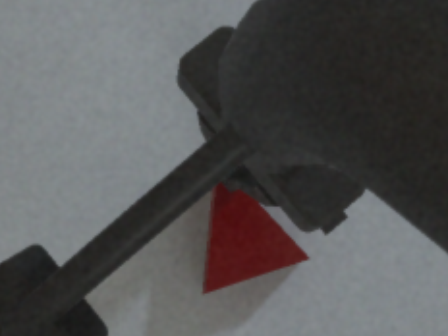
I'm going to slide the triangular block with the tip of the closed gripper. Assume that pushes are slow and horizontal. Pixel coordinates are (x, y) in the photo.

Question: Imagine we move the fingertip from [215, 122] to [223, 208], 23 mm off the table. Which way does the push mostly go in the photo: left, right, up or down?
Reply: down

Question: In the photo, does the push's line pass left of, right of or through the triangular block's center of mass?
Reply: Left of it

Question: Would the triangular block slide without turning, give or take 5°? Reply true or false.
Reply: false
